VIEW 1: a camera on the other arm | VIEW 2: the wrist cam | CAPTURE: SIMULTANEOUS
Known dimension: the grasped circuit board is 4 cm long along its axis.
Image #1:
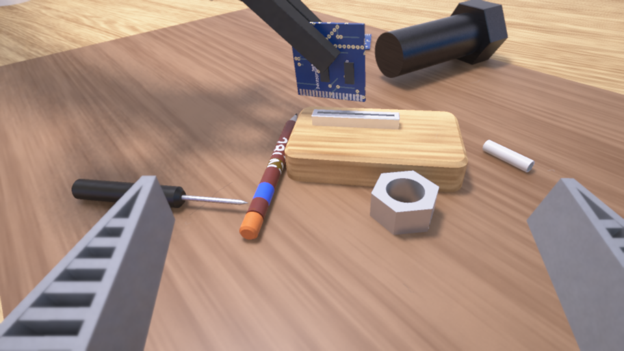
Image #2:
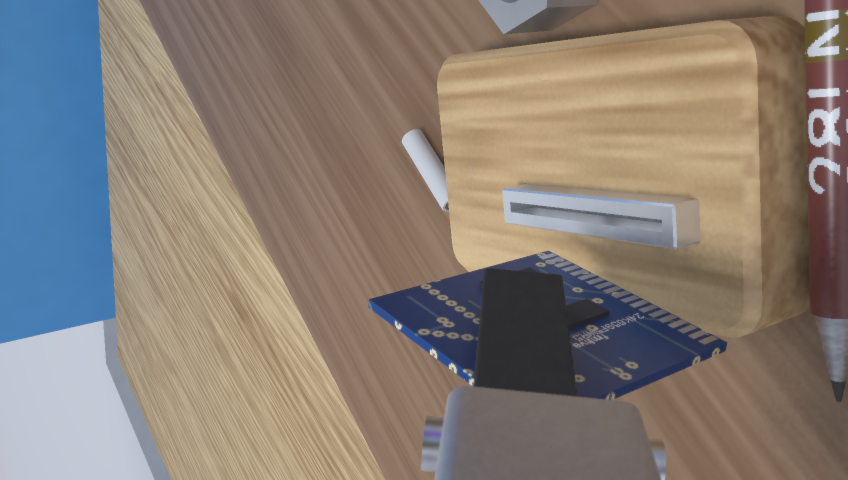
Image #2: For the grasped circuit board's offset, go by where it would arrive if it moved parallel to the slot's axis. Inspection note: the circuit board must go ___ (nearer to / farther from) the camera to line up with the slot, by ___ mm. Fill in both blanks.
Farther from, 10.3 mm
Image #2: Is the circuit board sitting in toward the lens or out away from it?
in
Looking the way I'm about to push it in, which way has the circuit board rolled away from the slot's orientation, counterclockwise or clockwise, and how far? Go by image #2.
Clockwise, 15°.
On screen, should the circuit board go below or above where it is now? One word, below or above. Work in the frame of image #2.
above
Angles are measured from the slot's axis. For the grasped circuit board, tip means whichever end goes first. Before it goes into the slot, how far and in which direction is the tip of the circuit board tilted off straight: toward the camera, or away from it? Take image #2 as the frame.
3° away from the camera
